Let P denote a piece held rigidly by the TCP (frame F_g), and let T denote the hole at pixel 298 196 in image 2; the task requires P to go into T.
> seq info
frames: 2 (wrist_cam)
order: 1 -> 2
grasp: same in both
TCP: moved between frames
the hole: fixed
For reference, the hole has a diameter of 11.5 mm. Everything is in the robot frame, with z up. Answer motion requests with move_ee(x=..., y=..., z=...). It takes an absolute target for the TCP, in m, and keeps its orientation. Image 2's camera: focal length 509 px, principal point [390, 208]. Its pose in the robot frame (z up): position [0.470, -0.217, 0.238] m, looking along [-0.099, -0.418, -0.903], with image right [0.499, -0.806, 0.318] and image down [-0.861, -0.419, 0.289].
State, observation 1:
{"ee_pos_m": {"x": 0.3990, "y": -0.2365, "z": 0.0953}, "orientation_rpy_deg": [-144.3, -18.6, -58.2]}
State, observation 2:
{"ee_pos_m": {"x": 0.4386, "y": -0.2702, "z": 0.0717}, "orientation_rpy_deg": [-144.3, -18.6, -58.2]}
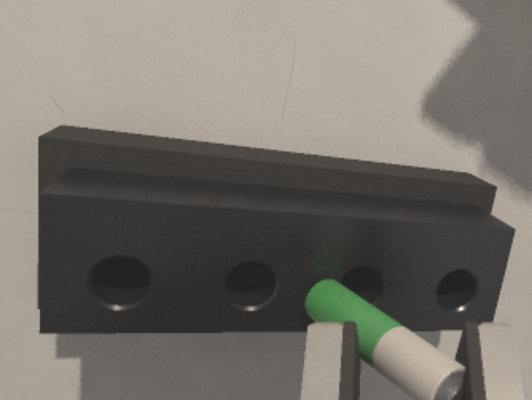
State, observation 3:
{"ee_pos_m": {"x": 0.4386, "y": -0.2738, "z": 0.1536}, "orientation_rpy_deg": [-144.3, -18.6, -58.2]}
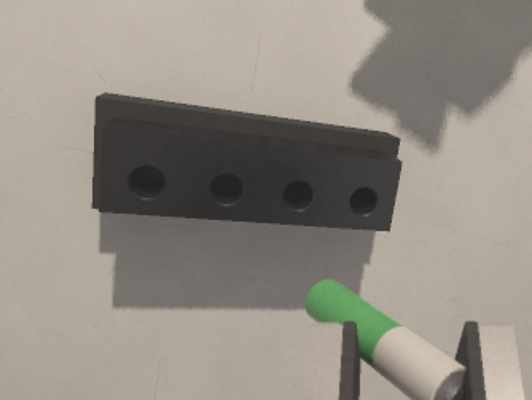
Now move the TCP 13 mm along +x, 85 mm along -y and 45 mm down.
move_ee(x=0.4516, y=-0.3588, z=0.1086)

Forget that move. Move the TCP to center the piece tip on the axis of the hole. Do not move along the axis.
move_ee(x=0.4442, y=-0.2788, z=0.1536)

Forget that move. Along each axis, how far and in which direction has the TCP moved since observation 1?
{"x": 0.0396, "y": -0.0373, "z": 0.0583}
